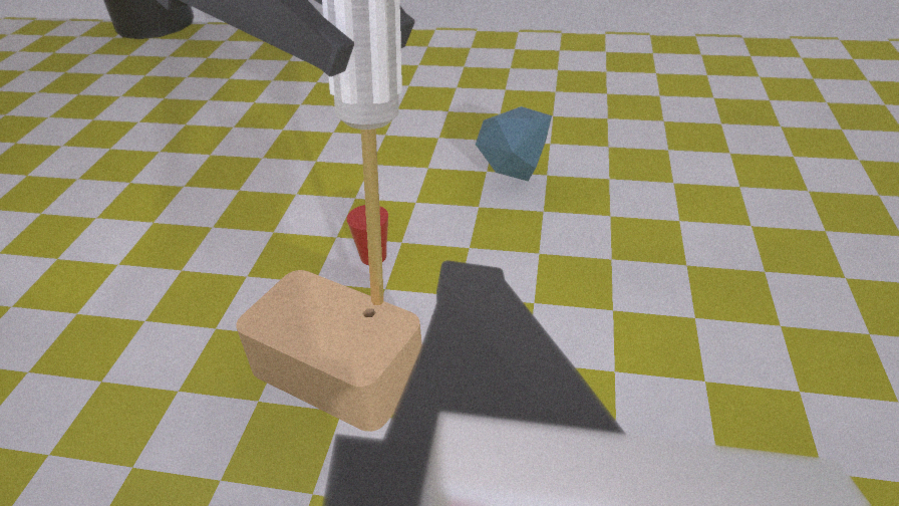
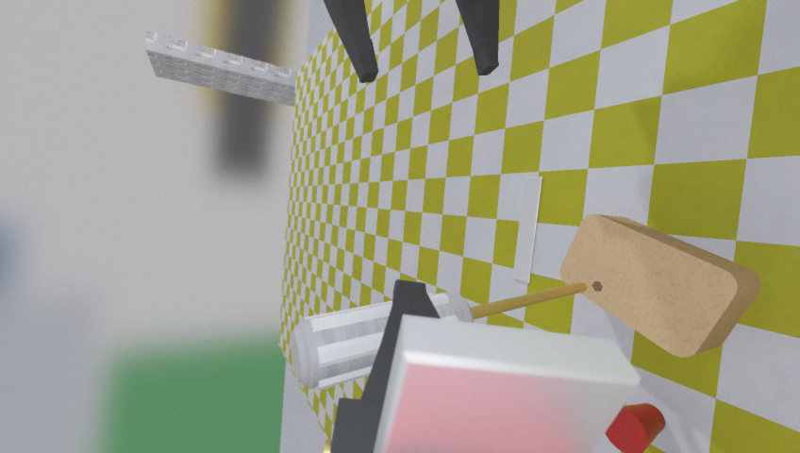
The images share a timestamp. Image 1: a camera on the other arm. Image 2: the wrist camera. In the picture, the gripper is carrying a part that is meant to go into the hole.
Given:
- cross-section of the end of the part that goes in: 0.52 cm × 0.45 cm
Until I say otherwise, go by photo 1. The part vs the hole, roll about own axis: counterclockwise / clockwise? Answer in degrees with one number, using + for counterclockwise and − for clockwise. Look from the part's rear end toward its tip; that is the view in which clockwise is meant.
-3

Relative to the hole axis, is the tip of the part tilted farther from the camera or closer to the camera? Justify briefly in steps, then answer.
Tip at [377, 302]
50 mm back along its center line: [371, 193]
If it were straight, that would be at [362, 201]
The difference has a component of 7.9 px farther from the camera
At about 1.61 px/mm, that's 7.9 / 1.61 = 4.9 mm
Its rear end leans asin(4.9 / 50) = 6° that way, so its tip points closer to the camera
Answer: closer

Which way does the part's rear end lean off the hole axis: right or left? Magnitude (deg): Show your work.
Tip at [377, 302]
50 mm back along its center line: [371, 193]
If it were straight, that would be at [362, 201]
The difference has a component of 10.9 px right
At about 2.81 px/mm, that's 10.9 / 2.81 = 3.9 mm
Its rear end leans asin(3.9 / 50) = 4° that way, so its tip points left
Answer: right, 4°
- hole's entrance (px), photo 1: [369, 312]
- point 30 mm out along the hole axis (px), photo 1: [359, 257]
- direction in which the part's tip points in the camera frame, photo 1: [-0.01, 0.84, 0.55]
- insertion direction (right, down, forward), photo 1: [0.05, 0.77, 0.64]
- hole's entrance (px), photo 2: [597, 286]
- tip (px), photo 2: [582, 286]
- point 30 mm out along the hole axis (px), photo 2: [560, 289]
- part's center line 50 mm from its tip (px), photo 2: [511, 303]
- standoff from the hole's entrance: 5.7 mm
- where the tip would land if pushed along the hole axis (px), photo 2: [589, 286]
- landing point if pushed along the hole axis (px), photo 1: [379, 312]

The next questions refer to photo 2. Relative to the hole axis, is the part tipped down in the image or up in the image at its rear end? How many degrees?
down, 6°

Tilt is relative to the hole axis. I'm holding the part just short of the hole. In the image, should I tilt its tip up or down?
Down
